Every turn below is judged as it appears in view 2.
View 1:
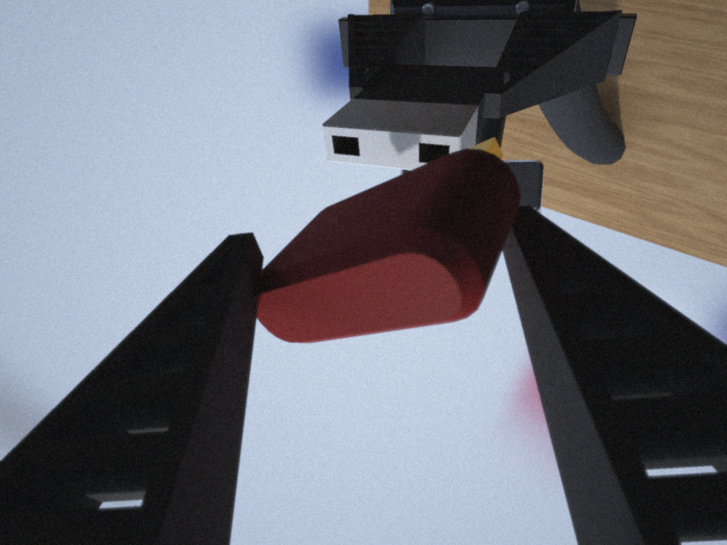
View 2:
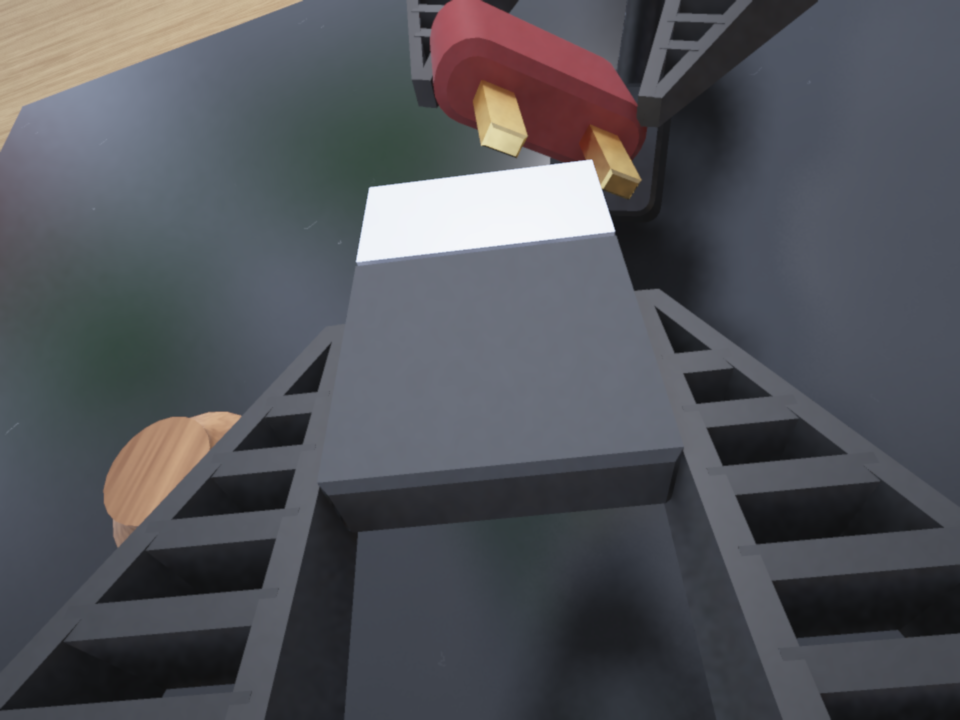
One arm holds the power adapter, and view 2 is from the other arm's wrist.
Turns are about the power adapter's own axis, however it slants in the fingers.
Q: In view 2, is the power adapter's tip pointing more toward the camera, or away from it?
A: Toward

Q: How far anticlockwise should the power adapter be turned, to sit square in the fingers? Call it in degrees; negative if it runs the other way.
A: 28

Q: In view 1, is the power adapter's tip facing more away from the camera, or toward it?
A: Away
